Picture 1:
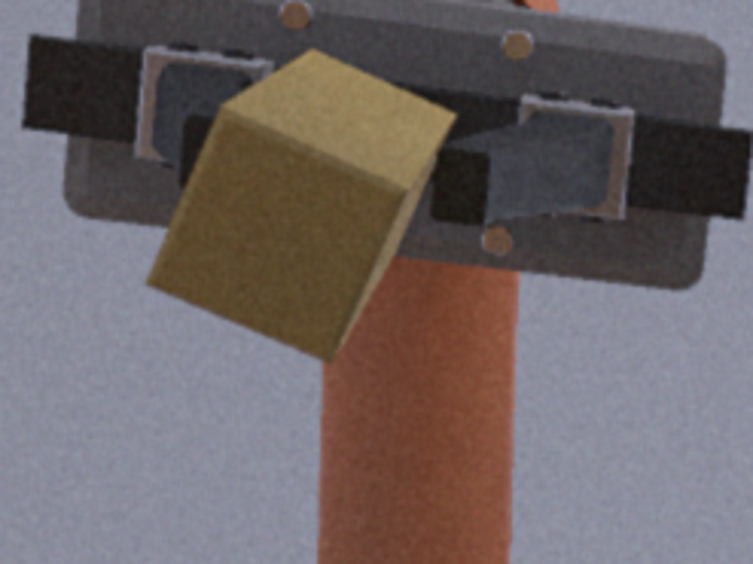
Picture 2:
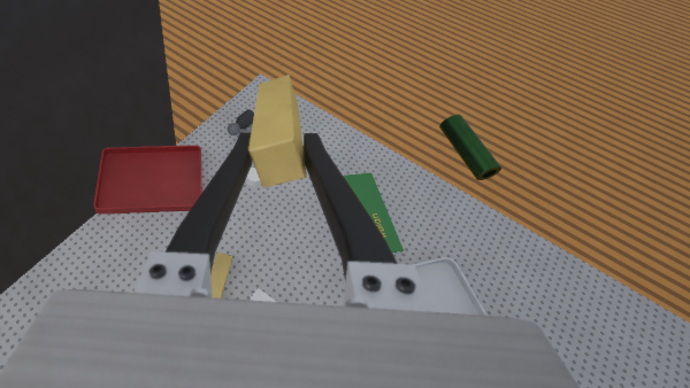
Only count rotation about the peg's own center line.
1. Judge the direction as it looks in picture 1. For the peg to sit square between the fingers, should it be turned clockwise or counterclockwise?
Counterclockwise
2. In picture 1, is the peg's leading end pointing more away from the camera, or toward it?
Toward
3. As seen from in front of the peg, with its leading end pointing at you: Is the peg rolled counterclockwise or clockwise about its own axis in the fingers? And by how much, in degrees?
Clockwise, 18°
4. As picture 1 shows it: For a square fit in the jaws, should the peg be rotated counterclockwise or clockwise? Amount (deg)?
Counterclockwise, 18°
